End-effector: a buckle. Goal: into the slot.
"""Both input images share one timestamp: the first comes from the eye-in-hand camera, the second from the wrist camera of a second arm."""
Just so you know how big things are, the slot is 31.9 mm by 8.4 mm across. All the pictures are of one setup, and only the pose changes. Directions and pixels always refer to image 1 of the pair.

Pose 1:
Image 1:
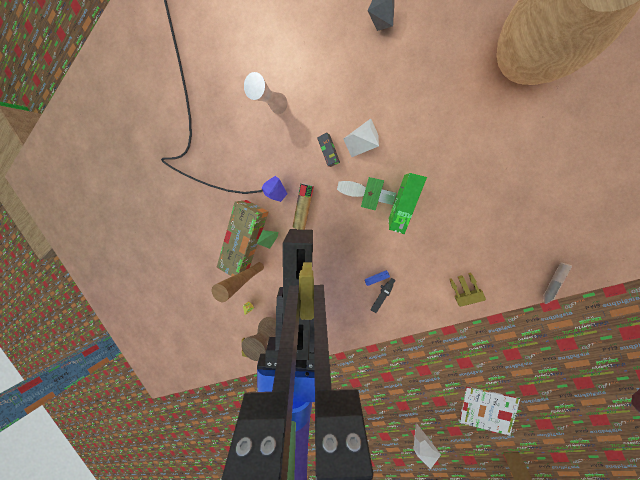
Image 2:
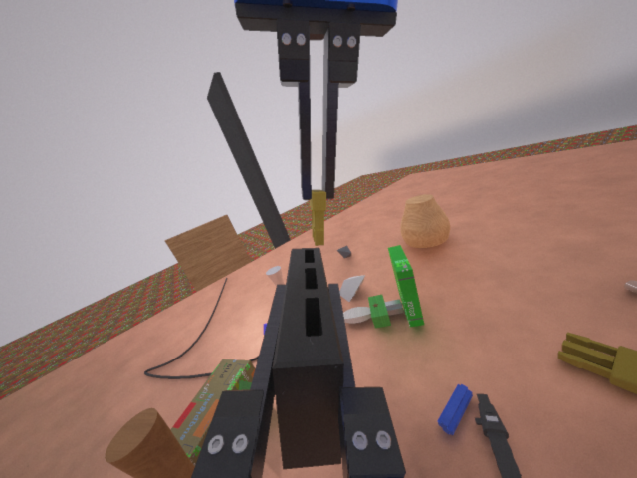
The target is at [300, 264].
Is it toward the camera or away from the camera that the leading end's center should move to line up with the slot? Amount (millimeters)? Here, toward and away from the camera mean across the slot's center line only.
5 mm toward

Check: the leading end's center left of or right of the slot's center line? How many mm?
8 mm right
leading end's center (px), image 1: [307, 277]
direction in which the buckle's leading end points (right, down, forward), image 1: [-0.03, -0.21, 0.98]

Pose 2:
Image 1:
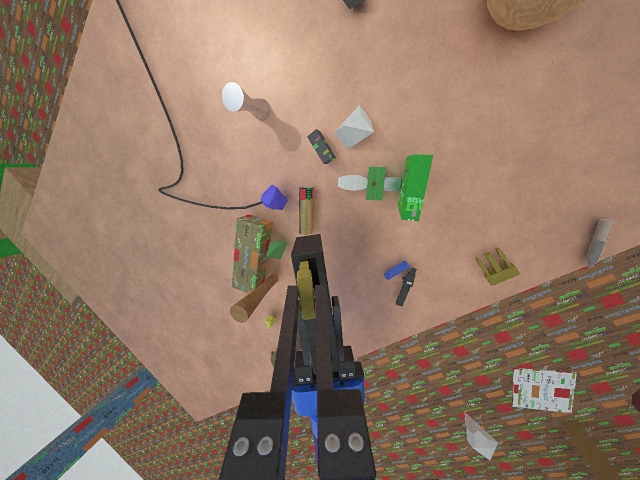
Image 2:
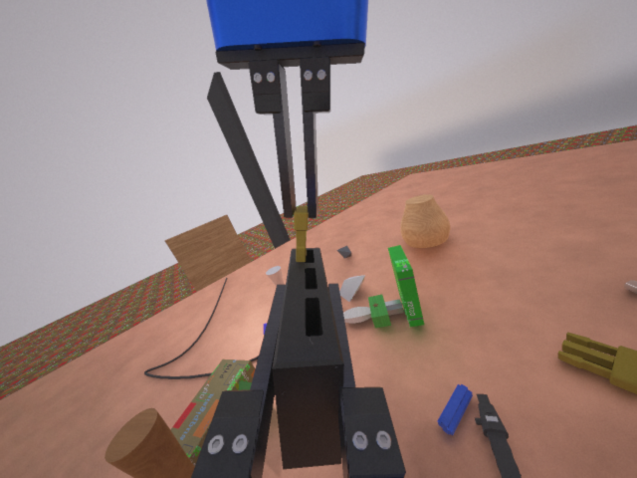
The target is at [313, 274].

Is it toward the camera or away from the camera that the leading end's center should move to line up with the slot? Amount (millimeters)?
1 mm toward

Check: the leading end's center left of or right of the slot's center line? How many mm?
7 mm left
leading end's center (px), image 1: [306, 276]
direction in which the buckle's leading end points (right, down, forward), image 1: [-0.07, -0.24, 0.97]

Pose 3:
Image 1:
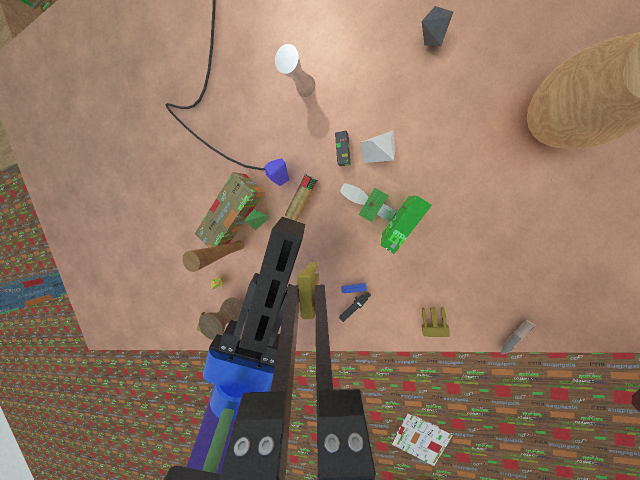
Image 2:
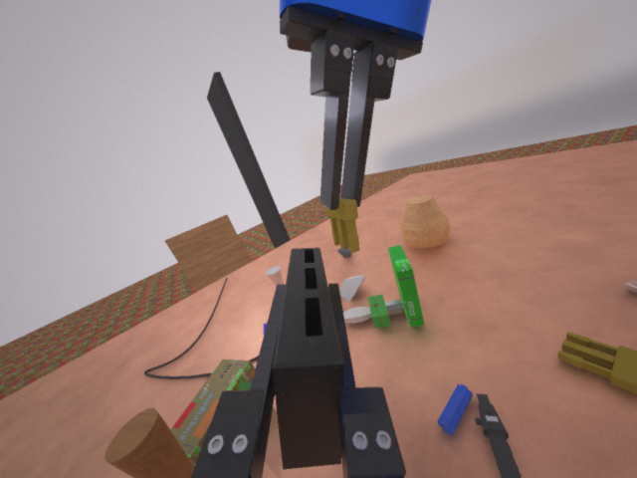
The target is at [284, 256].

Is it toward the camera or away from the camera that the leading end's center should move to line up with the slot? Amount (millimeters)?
11 mm toward

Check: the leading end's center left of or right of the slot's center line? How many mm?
31 mm right
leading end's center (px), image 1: [314, 276]
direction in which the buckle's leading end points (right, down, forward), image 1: [0.14, -0.23, 0.96]

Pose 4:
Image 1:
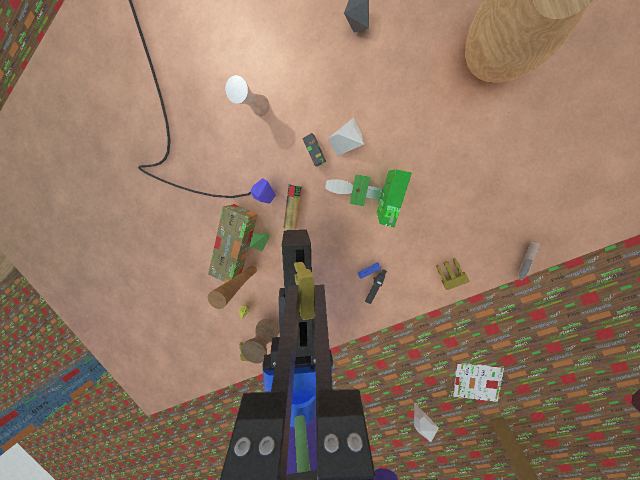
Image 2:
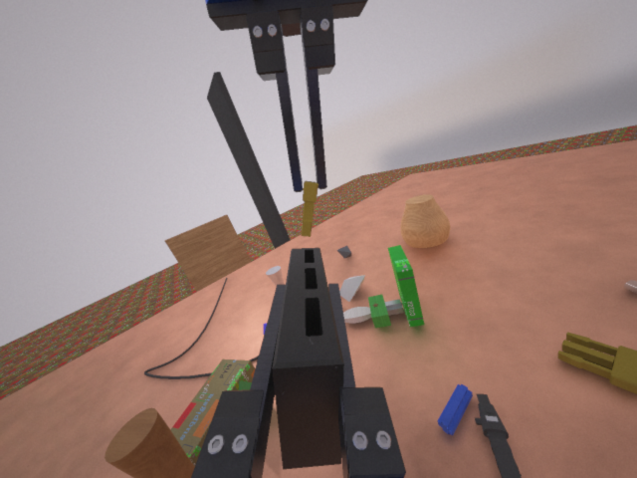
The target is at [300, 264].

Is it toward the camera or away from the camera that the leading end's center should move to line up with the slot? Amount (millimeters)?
3 mm toward

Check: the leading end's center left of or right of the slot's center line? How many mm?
3 mm left
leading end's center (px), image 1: [298, 276]
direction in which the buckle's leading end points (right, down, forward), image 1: [-0.25, -0.22, 0.94]

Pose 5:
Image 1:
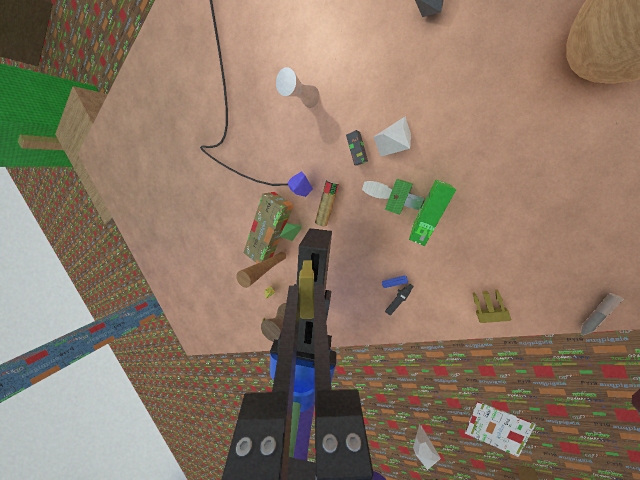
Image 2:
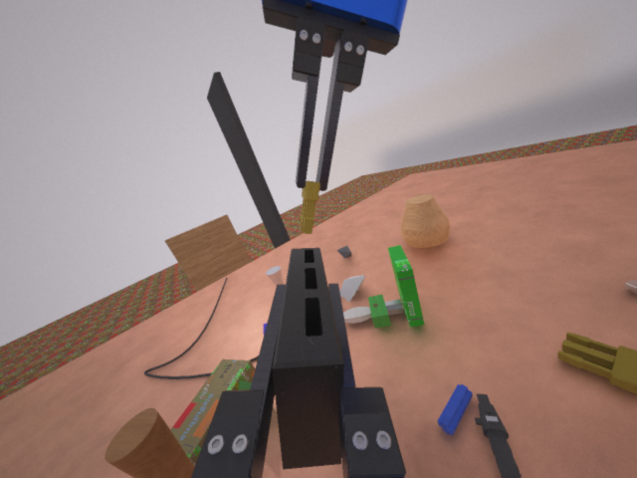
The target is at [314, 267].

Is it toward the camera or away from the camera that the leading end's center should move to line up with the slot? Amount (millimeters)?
3 mm away

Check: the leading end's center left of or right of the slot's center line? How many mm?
3 mm left
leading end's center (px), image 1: [308, 275]
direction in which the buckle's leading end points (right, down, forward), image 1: [-0.03, -0.26, 0.96]

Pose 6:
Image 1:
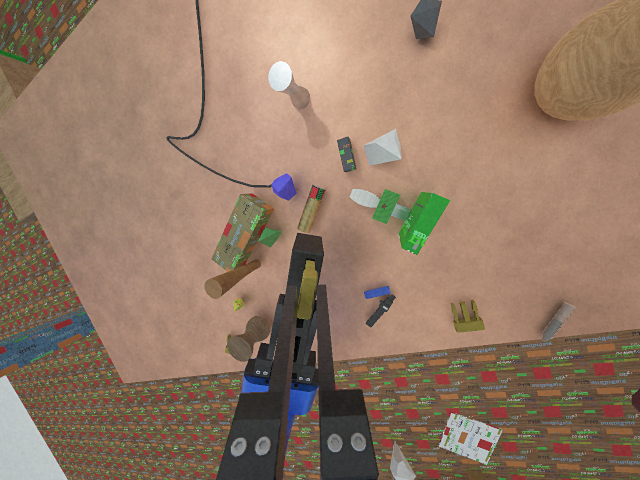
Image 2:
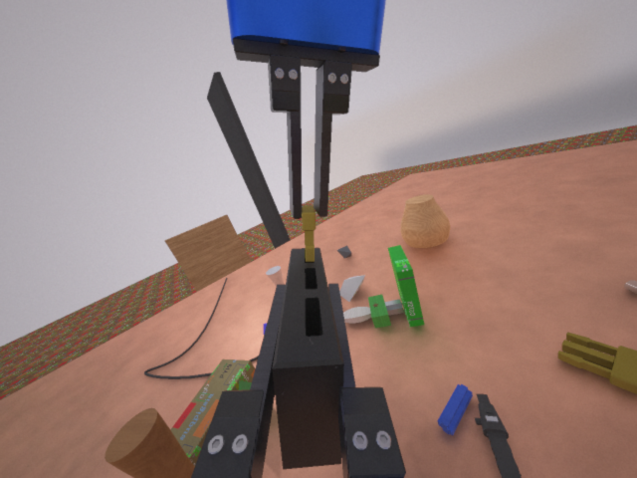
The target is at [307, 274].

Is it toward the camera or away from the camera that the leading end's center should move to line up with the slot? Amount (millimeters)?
0 mm

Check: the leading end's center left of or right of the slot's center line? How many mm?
0 mm
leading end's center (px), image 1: [308, 275]
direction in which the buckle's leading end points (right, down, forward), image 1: [-0.03, -0.26, 0.96]
